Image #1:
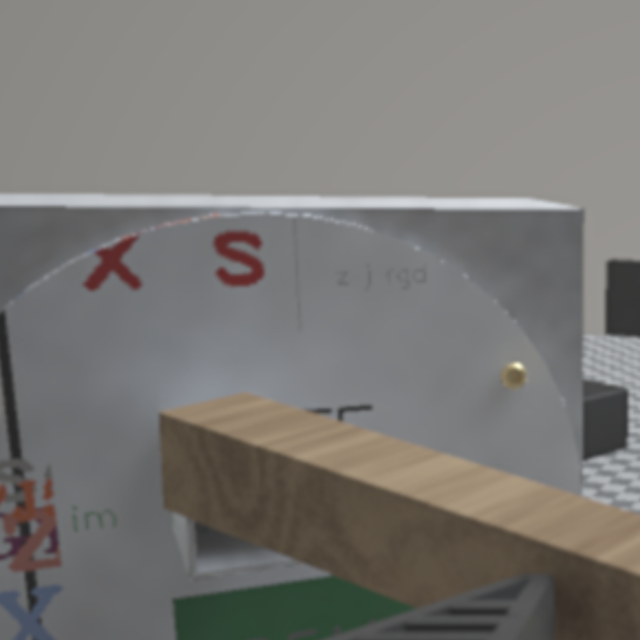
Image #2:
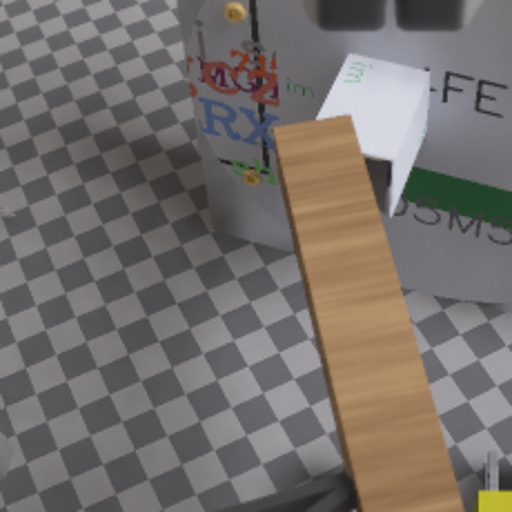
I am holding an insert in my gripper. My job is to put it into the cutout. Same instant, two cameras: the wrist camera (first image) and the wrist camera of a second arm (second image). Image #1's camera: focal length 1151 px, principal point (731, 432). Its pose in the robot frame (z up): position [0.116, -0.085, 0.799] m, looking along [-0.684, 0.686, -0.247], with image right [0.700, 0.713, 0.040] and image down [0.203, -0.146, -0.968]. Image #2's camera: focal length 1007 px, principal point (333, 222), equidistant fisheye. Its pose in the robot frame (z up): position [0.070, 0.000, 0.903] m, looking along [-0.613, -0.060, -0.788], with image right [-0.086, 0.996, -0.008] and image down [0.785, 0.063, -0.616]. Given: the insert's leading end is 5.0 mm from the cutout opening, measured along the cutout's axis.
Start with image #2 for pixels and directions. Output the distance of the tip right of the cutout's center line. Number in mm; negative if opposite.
-10.4
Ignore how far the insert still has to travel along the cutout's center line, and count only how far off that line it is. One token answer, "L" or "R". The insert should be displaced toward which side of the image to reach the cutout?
R
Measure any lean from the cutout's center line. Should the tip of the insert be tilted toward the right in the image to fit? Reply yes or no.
yes
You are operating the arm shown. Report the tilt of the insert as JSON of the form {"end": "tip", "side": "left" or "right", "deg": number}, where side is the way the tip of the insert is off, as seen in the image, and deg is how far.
{"end": "tip", "side": "left", "deg": 32}
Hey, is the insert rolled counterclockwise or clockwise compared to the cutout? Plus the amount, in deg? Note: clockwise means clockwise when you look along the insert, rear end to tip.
0°
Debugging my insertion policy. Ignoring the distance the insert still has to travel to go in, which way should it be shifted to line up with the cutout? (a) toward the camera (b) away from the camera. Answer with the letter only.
b
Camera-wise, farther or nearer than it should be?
Nearer
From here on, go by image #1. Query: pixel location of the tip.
(205, 448)
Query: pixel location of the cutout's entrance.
(249, 517)
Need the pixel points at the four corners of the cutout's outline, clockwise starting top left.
(190, 475), (299, 464), (304, 557), (198, 572)
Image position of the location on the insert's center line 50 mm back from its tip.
(438, 530)
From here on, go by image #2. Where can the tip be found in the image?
(313, 144)
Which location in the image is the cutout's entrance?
(349, 179)
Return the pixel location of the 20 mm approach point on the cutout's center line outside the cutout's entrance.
(319, 247)
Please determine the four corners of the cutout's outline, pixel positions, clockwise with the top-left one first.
(312, 143), (388, 163), (385, 213), (314, 194)
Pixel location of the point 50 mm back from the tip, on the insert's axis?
(367, 354)
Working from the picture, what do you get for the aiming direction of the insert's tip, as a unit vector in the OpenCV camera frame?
[-0.21, -0.82, 0.54]
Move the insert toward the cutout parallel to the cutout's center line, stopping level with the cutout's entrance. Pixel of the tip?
(321, 128)
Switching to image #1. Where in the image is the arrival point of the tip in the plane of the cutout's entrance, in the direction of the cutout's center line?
(201, 441)
